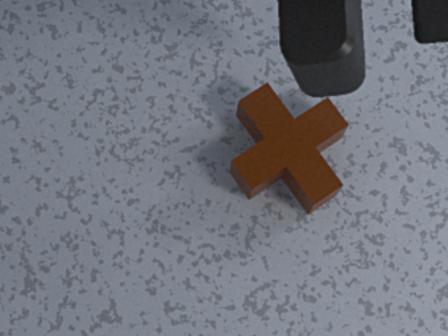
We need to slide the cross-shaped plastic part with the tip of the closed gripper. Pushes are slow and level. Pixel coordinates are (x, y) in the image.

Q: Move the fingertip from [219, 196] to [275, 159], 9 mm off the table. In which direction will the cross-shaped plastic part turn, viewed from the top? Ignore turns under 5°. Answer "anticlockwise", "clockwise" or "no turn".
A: no turn
